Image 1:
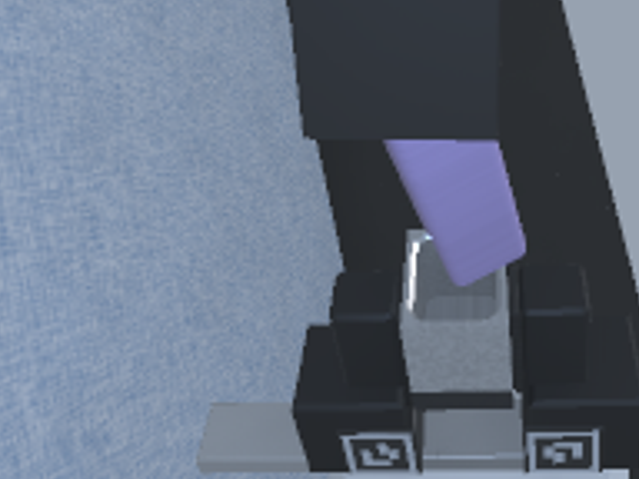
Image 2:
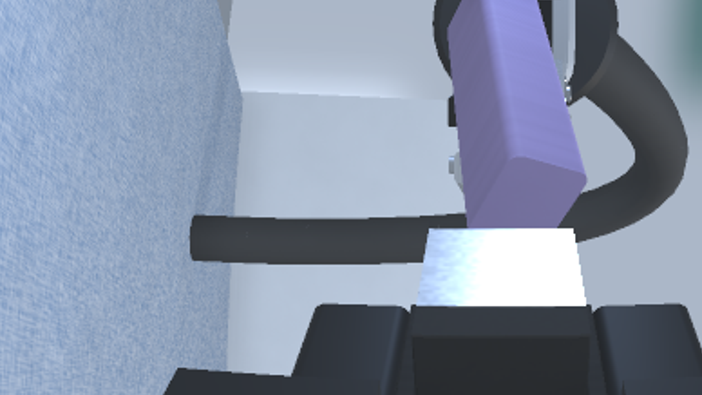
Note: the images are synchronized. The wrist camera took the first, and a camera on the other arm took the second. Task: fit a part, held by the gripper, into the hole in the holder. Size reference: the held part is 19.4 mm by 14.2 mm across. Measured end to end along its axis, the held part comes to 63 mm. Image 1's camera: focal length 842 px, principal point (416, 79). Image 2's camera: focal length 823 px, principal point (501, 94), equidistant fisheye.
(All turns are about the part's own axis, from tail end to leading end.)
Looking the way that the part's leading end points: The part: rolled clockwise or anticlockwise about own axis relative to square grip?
anticlockwise
